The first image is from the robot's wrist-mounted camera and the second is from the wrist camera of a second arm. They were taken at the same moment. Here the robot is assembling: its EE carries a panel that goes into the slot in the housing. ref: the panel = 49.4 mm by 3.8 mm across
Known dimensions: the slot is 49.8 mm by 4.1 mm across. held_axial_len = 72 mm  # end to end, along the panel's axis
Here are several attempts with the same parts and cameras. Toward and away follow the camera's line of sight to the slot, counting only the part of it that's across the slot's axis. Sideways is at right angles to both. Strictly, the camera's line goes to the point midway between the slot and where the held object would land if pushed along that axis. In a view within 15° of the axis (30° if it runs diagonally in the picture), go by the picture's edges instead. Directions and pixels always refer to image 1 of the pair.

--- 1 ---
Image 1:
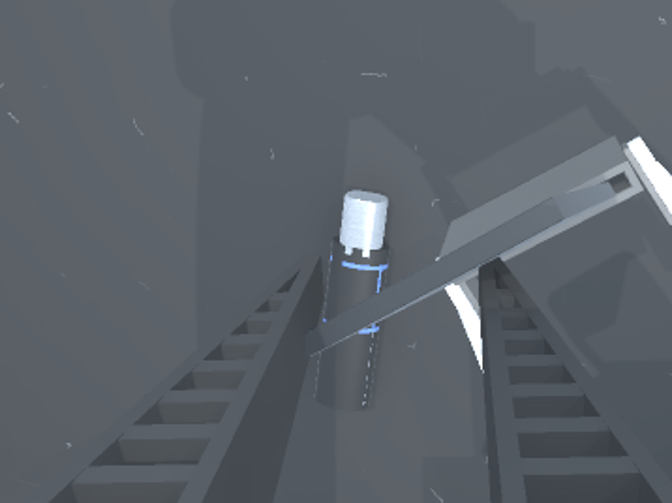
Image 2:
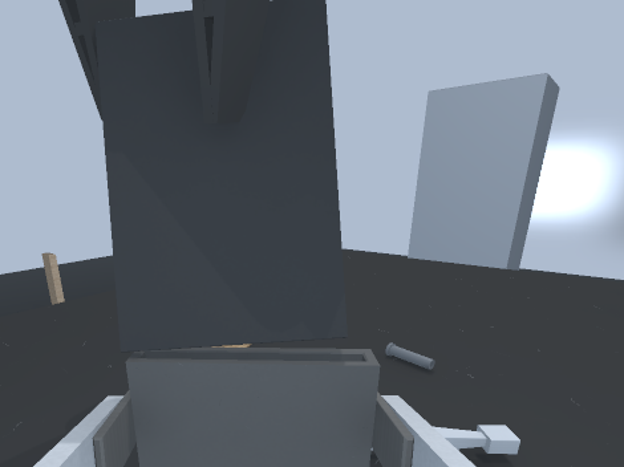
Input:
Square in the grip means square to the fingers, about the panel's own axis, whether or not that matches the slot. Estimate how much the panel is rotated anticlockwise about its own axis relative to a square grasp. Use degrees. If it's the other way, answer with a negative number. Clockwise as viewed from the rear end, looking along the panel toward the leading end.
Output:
28.3
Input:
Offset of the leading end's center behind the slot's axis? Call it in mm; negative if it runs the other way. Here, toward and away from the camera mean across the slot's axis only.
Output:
2.0
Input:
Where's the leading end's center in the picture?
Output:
[525, 235]

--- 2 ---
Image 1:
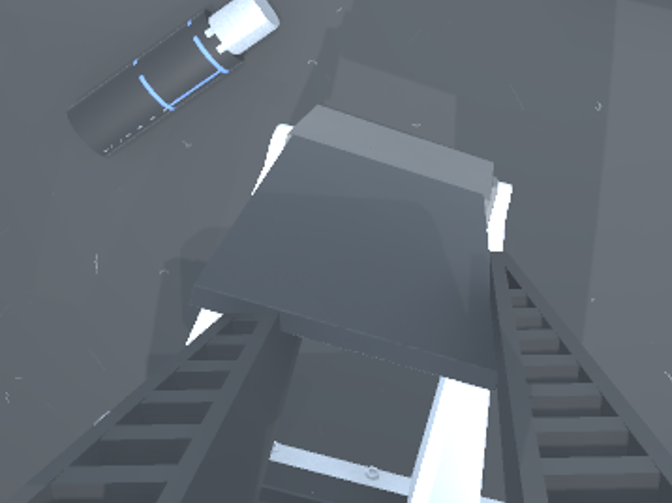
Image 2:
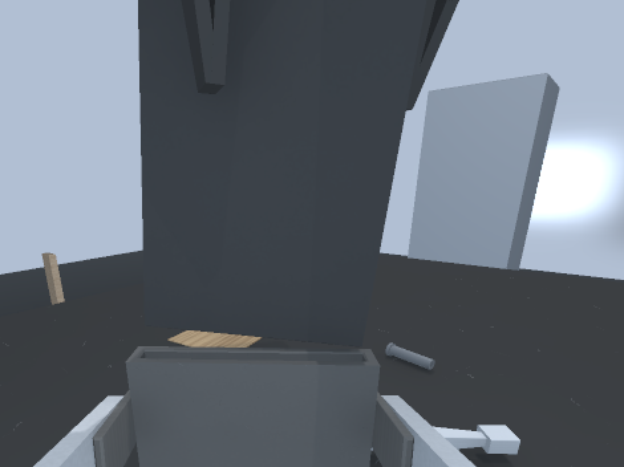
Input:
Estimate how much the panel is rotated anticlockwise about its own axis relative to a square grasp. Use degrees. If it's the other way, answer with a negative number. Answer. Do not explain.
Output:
-19.7
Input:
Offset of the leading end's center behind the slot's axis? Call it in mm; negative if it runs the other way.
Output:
-4.5
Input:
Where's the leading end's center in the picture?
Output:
[387, 171]

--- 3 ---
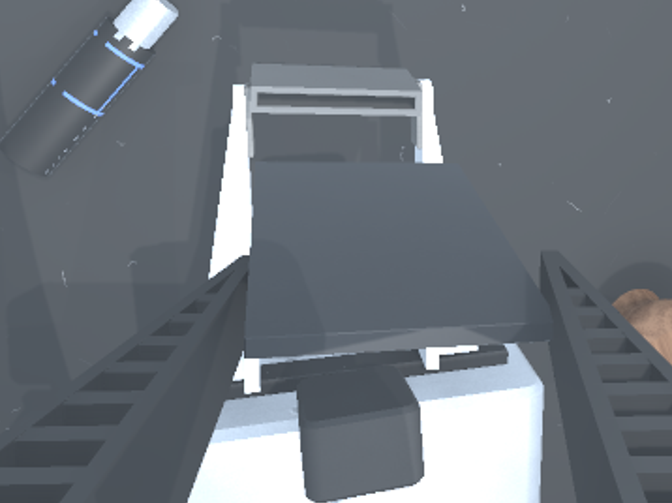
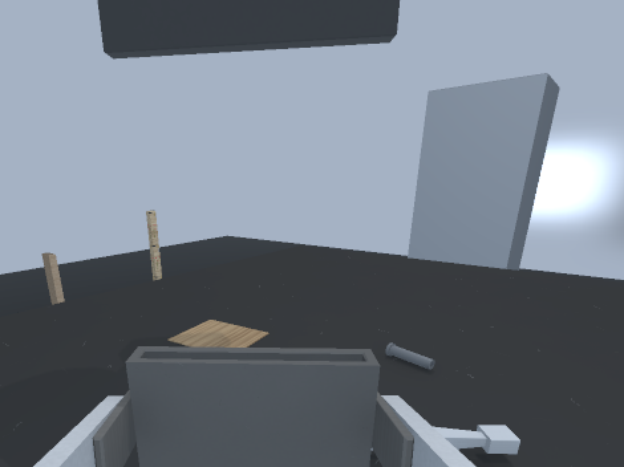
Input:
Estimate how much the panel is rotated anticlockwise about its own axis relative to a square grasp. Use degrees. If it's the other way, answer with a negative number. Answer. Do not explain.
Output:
-6.3
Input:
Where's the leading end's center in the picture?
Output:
[359, 169]

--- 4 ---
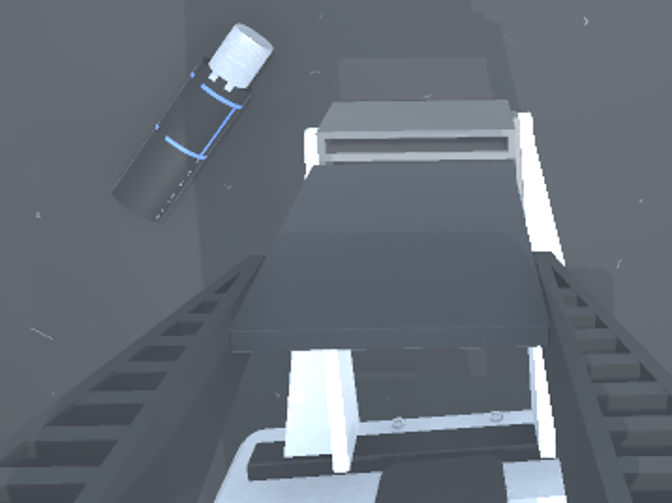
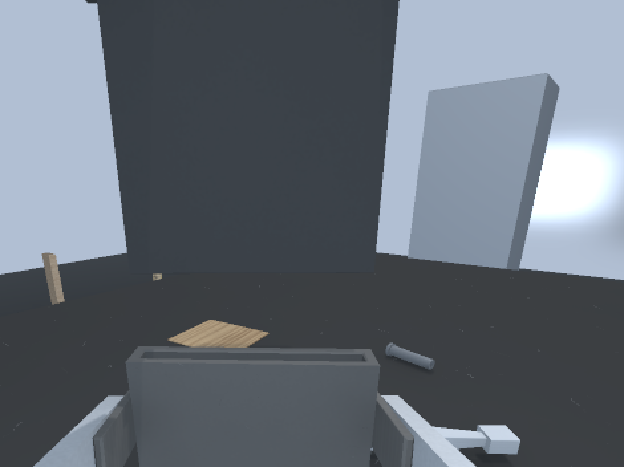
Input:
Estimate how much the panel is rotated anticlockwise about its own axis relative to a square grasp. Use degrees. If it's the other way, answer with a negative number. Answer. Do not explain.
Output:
0.0
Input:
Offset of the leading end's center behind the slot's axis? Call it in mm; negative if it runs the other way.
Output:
0.0
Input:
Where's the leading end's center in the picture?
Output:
[413, 170]

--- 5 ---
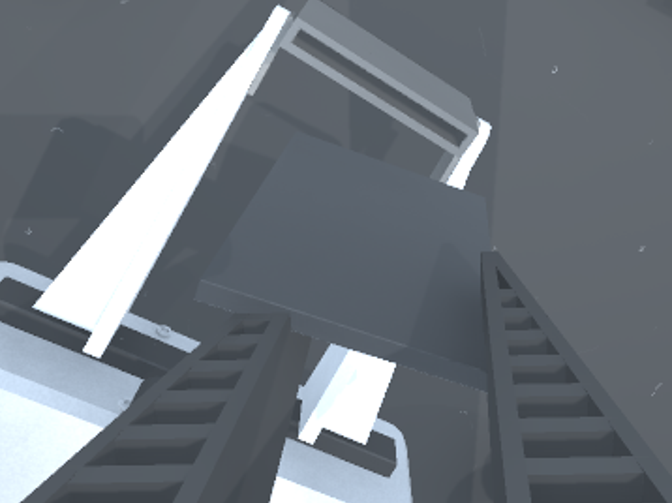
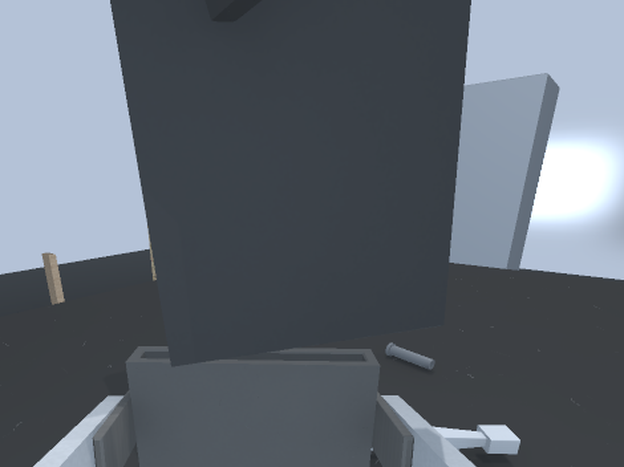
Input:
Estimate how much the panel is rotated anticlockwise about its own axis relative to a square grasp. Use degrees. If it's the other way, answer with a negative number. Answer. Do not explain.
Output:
-21.8
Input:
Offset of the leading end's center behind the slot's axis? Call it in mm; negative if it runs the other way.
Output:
17.7
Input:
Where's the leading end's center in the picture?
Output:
[389, 171]

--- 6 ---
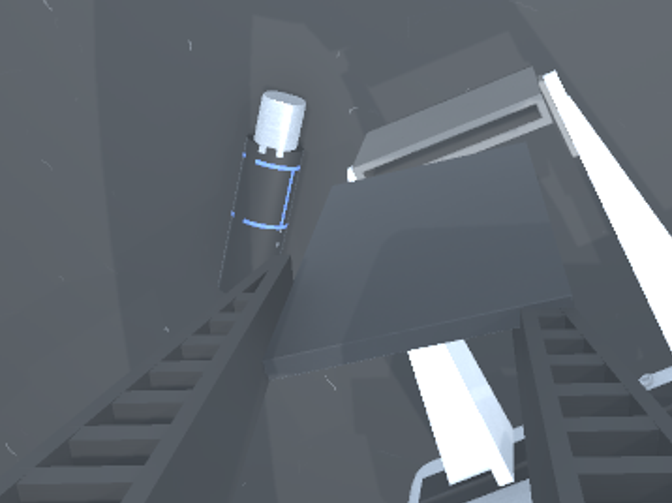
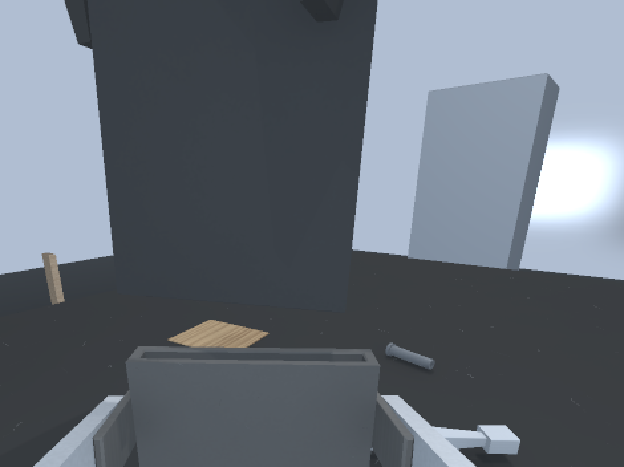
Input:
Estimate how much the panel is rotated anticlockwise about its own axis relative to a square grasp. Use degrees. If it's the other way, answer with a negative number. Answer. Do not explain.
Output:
12.8
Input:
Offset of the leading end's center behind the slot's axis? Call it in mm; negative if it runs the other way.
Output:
2.5
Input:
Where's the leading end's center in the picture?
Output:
[430, 170]
